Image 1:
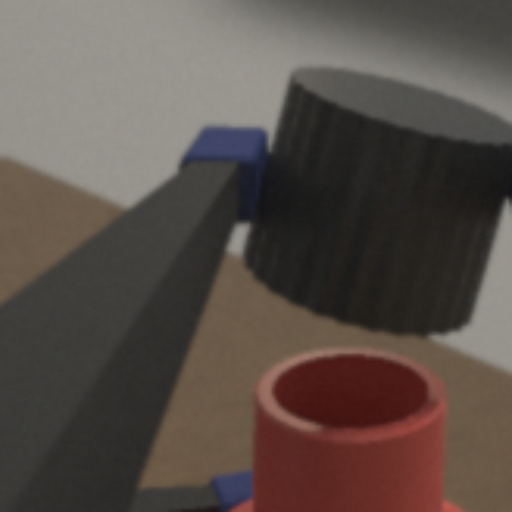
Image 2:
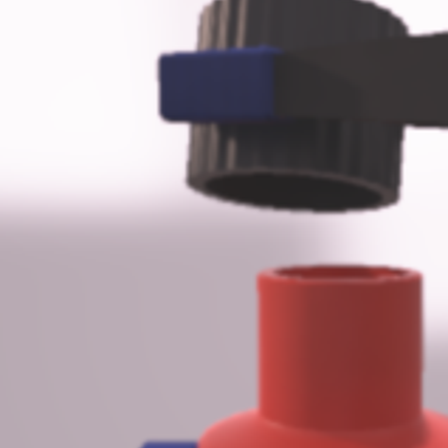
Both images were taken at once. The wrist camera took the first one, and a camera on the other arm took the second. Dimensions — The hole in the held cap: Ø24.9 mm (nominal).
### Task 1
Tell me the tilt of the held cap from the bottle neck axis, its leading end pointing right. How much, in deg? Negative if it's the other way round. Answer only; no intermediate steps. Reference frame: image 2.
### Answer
-4.1
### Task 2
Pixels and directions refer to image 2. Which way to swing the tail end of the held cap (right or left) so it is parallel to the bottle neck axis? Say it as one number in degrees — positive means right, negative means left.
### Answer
-4.1
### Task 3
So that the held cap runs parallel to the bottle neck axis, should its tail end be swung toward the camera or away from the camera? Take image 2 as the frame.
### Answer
Toward
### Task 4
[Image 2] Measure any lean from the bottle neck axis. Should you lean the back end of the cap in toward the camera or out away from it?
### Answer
toward
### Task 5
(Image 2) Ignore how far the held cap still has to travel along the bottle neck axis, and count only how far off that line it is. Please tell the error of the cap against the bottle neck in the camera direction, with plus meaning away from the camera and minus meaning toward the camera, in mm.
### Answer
+3 mm
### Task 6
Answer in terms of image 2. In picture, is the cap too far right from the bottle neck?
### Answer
No
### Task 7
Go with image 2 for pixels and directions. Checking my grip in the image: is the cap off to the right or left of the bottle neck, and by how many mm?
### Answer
Left, 6 mm
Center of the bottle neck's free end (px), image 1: (350, 388)
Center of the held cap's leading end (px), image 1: (357, 281)
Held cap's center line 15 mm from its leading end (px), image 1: (389, 168)
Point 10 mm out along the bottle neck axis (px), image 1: (352, 308)
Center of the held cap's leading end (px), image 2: (293, 193)
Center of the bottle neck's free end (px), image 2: (340, 271)
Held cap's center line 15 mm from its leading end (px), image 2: (301, 88)
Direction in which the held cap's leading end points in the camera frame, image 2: [-0.07, 0.99, -0.10]
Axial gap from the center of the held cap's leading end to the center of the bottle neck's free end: 11 mm
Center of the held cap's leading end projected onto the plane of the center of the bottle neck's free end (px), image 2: (294, 269)
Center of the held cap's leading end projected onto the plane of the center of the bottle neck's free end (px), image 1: (355, 361)
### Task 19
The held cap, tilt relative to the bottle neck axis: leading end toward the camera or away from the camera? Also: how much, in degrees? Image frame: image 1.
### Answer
1.2 degrees toward
